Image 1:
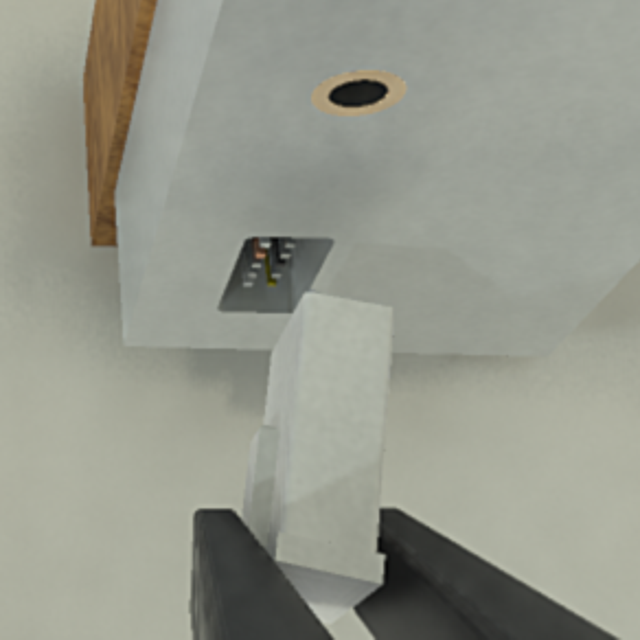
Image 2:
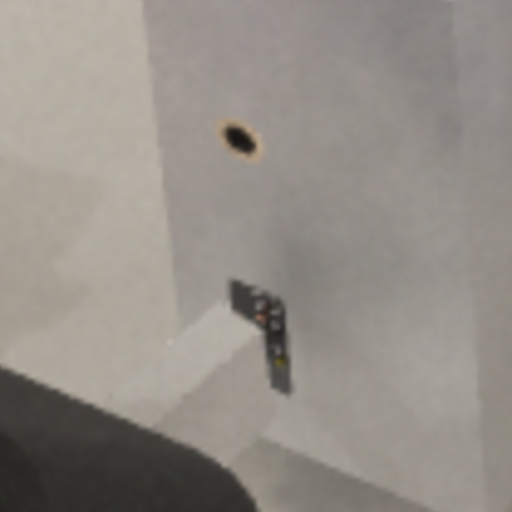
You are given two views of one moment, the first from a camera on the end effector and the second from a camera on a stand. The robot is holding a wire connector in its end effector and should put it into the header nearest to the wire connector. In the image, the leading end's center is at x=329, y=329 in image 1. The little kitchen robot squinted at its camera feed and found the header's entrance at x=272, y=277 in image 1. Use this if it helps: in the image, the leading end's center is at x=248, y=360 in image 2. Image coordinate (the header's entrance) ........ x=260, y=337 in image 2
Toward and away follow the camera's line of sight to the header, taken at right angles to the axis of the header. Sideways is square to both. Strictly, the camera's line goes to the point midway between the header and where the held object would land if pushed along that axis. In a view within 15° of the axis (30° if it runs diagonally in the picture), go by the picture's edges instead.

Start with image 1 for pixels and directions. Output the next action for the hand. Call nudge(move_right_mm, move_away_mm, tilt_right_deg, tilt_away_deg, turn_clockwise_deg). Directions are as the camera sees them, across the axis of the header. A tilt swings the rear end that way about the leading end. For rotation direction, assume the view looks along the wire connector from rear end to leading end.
nudge(-3.9, 3.4, 11, 0, 1)
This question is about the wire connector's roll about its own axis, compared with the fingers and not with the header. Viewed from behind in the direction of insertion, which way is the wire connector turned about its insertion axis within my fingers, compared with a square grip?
Anticlockwise
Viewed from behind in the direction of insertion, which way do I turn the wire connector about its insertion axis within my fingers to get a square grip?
Clockwise
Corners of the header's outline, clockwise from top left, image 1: x=246, y=236, x=336, y=237, x=297, y=313, x=215, y=312
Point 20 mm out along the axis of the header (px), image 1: x=299, y=514
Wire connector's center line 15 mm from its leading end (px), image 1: x=312, y=516
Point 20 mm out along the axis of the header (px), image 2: x=155, y=465
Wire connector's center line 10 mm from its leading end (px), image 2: x=181, y=419
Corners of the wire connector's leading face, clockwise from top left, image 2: x=217, y=299, x=263, y=328, x=278, y=421, x=233, y=392
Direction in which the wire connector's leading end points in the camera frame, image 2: [0.64, -0.56, 0.53]
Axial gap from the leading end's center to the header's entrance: 0.0064 m
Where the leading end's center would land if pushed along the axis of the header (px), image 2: x=281, y=320
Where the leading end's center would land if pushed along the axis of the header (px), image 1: x=320, y=256
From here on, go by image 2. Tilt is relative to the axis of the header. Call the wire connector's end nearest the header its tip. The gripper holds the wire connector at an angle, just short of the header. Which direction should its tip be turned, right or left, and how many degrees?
Left, 8.2 degrees
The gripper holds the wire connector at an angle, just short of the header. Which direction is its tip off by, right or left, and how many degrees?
Right, 8.2 degrees
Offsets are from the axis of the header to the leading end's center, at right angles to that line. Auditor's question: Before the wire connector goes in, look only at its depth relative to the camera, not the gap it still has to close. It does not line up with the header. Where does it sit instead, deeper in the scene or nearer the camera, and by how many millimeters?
Nearer the camera, 5.1 mm
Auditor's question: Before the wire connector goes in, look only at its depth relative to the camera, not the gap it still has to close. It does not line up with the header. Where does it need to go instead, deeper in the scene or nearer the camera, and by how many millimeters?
Deeper in the scene, 5.1 mm
